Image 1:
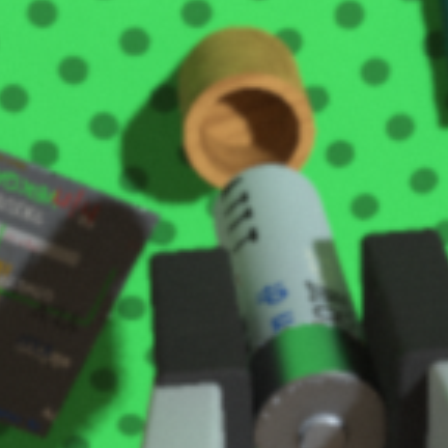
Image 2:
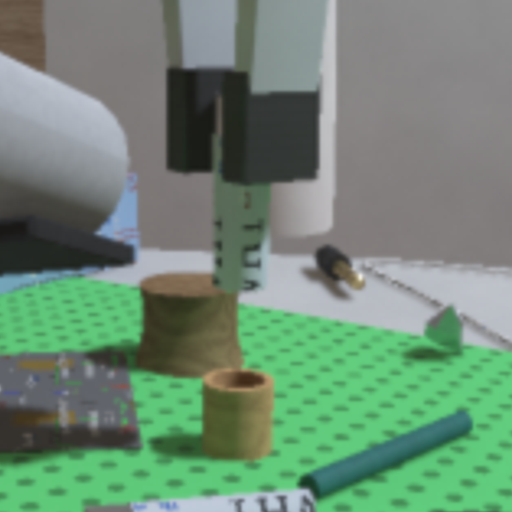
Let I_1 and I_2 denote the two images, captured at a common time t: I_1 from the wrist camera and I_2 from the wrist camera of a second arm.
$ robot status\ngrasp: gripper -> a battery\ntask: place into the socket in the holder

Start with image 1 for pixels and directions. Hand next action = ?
It's lined up and straight, so guide it straight in.
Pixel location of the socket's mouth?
(250,134)
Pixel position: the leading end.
(267,213)
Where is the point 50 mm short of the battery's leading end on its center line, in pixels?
(322,432)
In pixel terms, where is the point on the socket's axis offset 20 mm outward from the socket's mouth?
(263,194)
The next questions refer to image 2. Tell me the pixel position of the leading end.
(240,286)
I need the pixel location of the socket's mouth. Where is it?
(238,379)
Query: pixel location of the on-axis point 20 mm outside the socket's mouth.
(239,306)
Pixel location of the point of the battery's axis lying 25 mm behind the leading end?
(242,191)
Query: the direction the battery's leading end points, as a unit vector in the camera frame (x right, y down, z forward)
[0.02, 0.93, 0.38]
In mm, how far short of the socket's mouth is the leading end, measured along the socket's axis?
25.6 mm
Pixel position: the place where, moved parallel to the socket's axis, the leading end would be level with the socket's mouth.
(238,379)
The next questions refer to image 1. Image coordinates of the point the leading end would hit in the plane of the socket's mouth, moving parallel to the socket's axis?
(250,134)
